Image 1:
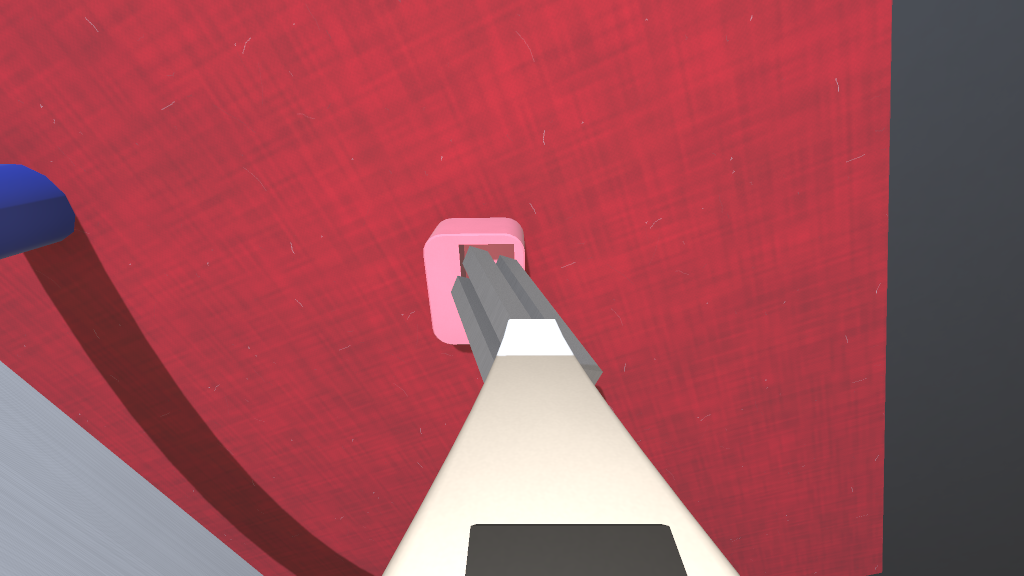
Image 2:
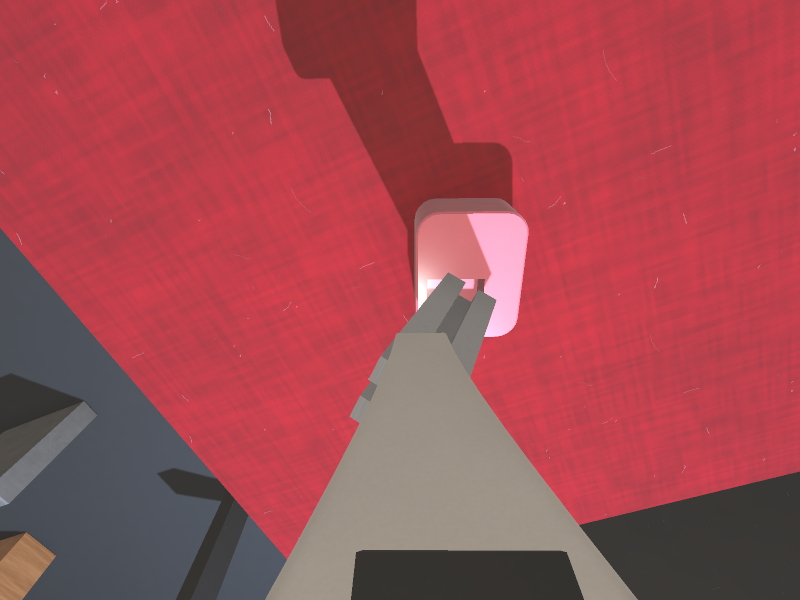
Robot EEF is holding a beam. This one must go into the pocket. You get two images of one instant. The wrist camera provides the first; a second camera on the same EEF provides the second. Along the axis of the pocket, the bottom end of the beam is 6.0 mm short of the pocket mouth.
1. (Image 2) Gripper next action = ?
Swing the beam's rear end 17° right and 10° away from the camera, pivoting on its leading end. Twist it 25° counterclockwise, as seen from its rear end. Shift the beam 2.0 mm left. Then push it straight in.
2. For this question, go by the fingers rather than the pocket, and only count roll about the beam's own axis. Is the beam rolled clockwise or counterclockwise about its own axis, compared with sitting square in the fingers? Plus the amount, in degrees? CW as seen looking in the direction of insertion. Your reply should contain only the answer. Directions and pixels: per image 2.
clockwise, 24°
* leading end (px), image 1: (483,275)
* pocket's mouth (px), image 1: (487,269)
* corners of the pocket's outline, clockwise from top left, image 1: (458,244), (514,243), (514,293), (462,294)
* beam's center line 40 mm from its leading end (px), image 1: (504,312)
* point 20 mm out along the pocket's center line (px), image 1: (484,284)
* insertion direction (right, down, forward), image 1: [0.01, -0.43, 0.90]
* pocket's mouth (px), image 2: (454,304)
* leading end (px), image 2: (459,307)
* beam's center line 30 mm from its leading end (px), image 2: (447,329)
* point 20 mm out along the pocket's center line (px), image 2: (459,321)
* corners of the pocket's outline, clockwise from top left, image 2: (427,279), (484,278), (480,328), (426,329)
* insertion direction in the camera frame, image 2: [0.01, -0.43, 0.90]
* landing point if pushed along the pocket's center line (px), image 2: (458,303)
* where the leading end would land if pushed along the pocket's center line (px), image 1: (484,271)
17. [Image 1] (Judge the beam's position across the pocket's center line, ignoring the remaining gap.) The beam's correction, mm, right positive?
1.5 mm
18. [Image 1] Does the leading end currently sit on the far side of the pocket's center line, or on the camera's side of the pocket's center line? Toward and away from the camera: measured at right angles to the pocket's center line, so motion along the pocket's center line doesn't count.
far side
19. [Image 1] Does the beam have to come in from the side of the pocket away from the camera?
Yes
